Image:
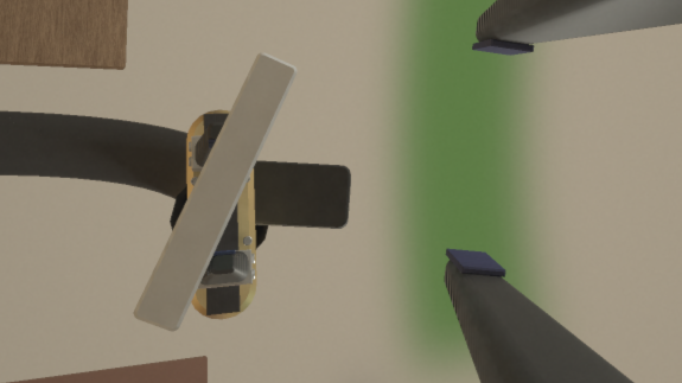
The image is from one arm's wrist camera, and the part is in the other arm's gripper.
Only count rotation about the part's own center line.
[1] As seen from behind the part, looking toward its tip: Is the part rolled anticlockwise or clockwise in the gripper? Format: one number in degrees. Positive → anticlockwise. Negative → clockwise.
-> +26.1

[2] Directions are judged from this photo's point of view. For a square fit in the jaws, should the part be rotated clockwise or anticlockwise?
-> Anticlockwise

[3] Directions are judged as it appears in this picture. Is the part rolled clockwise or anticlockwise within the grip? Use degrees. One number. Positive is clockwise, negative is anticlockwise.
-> +26.1
